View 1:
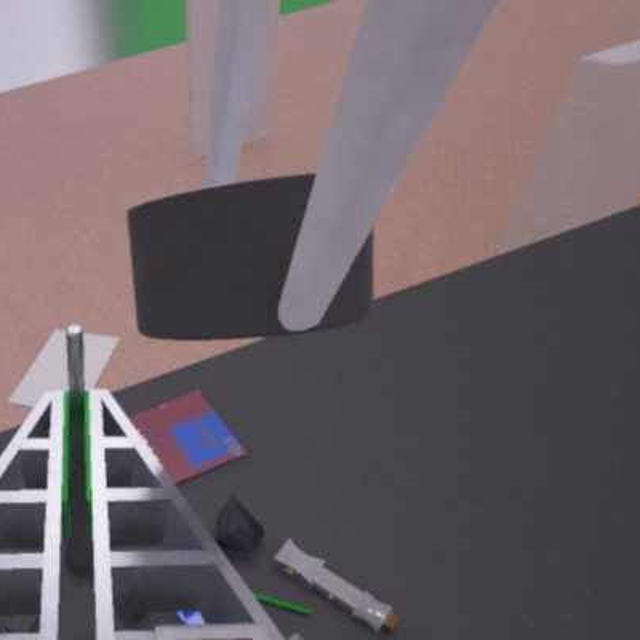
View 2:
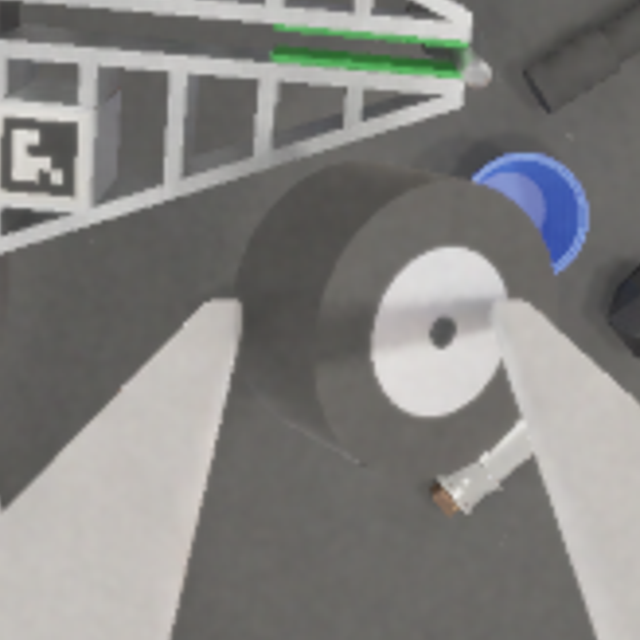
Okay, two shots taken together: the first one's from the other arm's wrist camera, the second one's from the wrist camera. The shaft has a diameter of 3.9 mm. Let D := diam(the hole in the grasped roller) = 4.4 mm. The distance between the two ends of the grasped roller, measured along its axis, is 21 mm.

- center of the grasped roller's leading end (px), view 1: [247, 323]
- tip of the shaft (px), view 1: [74, 329]
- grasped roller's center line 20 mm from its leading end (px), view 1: [242, 206]
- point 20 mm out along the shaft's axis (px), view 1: [71, 246]
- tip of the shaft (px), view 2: [478, 75]
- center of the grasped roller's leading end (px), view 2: [350, 297]
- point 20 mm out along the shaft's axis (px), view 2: [493, 95]
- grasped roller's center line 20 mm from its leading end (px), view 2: [436, 329]
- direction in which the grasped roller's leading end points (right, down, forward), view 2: [-0.55, -0.16, 0.82]
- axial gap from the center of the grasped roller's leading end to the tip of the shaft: 12.9 mm
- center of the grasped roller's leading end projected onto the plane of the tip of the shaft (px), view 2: [350, 272]
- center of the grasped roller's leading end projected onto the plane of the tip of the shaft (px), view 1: [234, 376]
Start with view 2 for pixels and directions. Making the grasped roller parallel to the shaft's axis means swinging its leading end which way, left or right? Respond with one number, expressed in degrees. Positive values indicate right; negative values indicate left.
33
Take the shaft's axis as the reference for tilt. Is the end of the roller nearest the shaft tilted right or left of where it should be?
left
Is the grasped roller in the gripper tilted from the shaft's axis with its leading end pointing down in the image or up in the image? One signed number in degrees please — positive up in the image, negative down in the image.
-2
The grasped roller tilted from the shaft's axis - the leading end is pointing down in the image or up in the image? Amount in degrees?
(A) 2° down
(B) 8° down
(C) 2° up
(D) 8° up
A
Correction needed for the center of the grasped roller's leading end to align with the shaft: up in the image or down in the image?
up
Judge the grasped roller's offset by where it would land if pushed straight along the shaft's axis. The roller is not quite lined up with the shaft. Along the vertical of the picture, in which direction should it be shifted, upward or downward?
Upward
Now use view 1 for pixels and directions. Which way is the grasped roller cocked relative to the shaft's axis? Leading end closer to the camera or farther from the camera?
closer
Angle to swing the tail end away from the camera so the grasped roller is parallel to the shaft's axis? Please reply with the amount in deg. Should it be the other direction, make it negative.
-32
